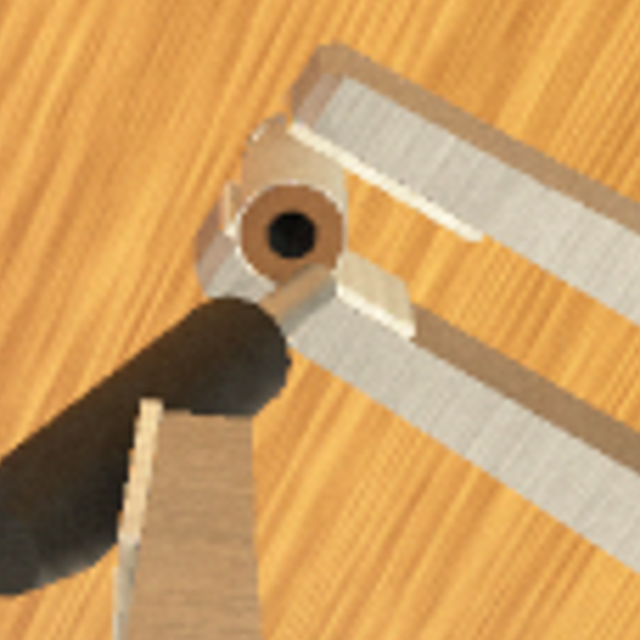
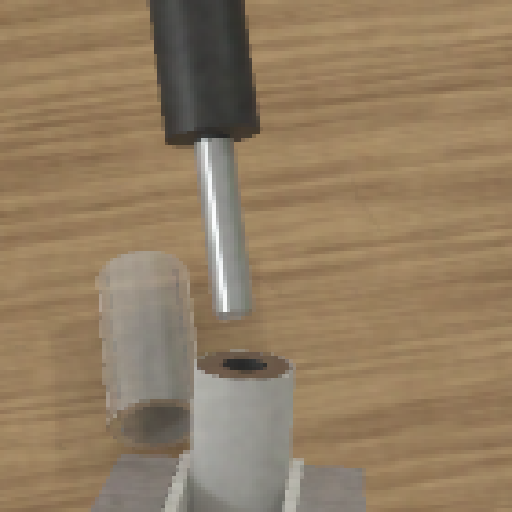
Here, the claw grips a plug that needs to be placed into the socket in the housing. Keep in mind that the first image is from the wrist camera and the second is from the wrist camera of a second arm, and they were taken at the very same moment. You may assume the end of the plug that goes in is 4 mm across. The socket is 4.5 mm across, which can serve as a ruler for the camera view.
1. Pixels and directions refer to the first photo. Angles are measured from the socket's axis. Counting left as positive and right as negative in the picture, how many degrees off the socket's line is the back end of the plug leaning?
22°
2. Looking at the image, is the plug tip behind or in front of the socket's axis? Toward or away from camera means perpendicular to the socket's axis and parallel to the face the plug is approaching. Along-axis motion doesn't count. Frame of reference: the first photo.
Behind
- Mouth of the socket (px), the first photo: [291, 235]
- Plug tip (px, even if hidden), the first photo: [318, 282]
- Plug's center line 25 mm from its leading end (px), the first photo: [198, 384]
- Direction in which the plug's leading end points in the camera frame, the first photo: [0.43, -0.23, 0.87]
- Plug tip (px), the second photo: [235, 318]
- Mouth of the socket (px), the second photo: [244, 365]
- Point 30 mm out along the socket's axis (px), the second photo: [257, 62]
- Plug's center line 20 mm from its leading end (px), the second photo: [210, 116]
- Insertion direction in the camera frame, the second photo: [-0.05, 0.98, 0.20]
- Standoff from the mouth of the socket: 5.6 mm
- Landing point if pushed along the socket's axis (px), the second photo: [233, 374]
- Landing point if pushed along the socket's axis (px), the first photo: [318, 261]
